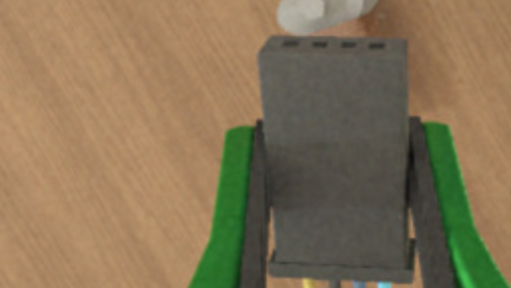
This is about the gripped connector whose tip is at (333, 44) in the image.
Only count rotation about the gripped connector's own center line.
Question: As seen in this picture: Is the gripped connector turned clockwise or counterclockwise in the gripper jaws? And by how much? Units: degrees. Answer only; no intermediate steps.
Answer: clockwise, 11.5°

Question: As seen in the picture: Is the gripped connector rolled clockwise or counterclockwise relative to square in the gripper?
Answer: clockwise

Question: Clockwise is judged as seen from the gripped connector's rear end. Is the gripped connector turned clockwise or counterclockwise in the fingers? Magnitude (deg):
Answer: counterclockwise, 11.5°
